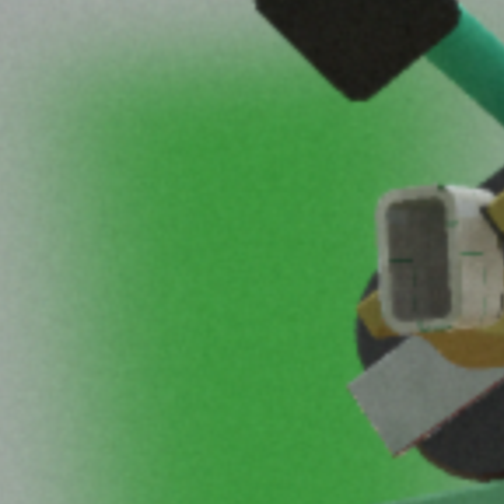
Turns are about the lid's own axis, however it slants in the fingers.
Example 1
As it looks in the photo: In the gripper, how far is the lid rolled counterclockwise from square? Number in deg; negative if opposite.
-31
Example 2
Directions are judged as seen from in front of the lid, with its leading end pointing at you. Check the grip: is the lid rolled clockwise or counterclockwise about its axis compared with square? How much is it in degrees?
clockwise, 31°
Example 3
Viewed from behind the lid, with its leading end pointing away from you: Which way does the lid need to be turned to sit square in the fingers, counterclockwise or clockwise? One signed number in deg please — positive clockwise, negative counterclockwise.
31
